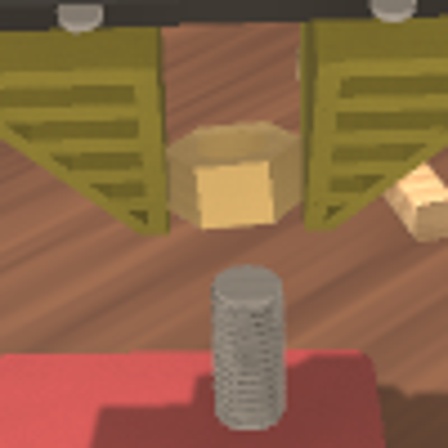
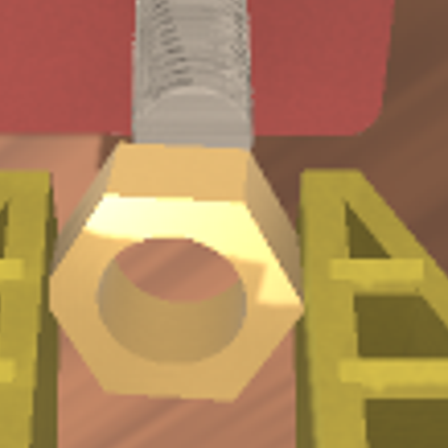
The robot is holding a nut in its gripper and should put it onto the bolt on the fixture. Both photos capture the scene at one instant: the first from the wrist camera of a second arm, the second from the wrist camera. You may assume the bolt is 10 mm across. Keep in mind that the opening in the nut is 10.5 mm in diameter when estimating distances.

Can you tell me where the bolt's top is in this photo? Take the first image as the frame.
(247, 283)
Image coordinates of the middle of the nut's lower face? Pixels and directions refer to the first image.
(238, 204)
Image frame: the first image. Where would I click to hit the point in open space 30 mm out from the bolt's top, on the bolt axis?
(243, 89)
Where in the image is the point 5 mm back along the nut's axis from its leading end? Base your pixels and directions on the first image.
(234, 169)
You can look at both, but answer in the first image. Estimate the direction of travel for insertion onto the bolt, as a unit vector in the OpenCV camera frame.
[0.06, 0.87, 0.49]
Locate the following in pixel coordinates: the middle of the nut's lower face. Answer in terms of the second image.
(181, 242)
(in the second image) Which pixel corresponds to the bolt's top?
(193, 139)
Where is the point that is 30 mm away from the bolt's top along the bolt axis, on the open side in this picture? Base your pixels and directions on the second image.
(196, 410)
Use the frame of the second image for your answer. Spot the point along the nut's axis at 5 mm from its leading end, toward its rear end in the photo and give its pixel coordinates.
(175, 276)
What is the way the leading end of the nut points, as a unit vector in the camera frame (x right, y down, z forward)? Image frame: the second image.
[0.08, -0.53, 0.85]
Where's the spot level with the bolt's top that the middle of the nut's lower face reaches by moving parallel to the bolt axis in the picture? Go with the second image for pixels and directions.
(181, 140)
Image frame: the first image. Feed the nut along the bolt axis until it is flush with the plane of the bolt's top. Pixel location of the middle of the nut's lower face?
(240, 284)
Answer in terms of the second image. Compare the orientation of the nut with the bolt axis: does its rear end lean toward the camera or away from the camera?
toward
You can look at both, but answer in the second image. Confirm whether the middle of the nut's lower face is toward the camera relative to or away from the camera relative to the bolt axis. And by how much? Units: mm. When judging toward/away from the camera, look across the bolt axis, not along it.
0 mm
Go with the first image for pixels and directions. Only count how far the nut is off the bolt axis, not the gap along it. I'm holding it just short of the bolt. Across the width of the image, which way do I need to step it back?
To the right.
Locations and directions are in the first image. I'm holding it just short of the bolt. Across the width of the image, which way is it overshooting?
To the left.
